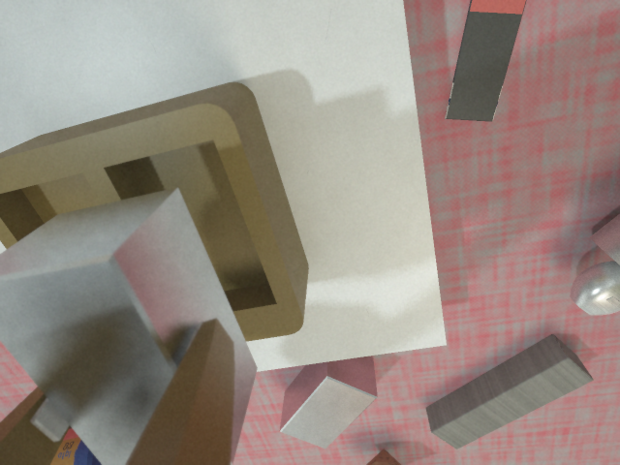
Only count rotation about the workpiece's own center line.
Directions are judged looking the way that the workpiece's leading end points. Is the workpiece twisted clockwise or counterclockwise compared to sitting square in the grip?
clockwise
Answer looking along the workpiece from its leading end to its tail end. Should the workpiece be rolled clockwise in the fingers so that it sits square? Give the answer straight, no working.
yes
